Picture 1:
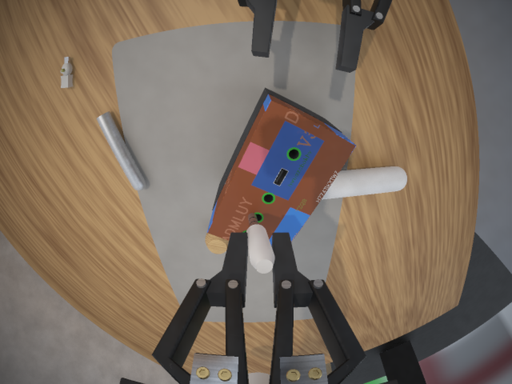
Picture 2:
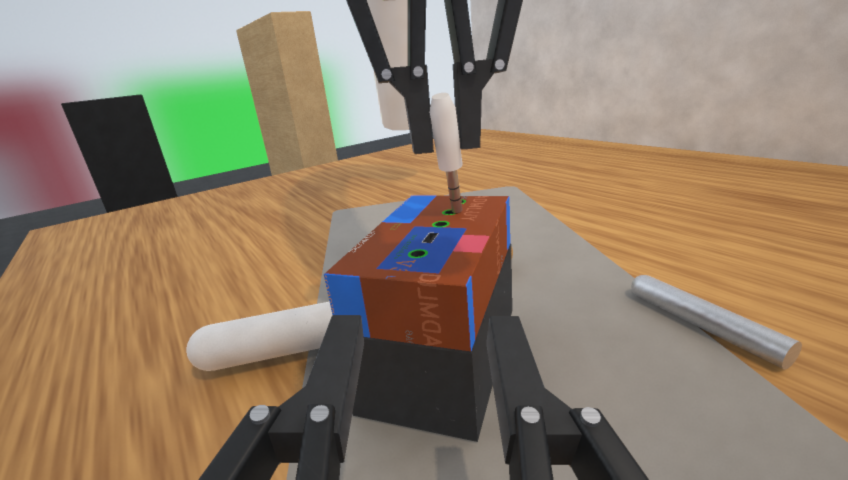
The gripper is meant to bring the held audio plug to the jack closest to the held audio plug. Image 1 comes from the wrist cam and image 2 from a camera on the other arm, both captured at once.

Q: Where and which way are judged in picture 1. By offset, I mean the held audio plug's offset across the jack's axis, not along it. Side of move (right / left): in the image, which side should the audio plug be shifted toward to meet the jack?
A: Right
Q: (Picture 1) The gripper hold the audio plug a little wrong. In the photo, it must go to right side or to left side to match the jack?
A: Right side
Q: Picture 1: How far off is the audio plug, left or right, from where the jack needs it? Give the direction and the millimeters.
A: 4 mm left
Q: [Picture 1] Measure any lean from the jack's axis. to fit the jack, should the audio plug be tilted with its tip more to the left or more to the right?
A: right
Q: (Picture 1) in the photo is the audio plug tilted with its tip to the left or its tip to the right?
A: left
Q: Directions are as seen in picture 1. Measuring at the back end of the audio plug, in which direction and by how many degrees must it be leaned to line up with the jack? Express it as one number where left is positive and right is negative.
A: +6°
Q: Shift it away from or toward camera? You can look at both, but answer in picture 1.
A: Away
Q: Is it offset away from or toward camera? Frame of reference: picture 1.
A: Toward
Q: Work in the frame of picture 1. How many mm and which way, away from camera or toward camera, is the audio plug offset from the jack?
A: 2 mm toward the camera.
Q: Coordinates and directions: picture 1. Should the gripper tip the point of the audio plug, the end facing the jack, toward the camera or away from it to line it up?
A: Toward the camera
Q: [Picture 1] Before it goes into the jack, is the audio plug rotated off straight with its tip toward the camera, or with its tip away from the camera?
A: It's rotated with its tip away from the camera.
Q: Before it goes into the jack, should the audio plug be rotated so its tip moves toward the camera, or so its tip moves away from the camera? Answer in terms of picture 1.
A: It should be rotated so its tip moves toward the camera.
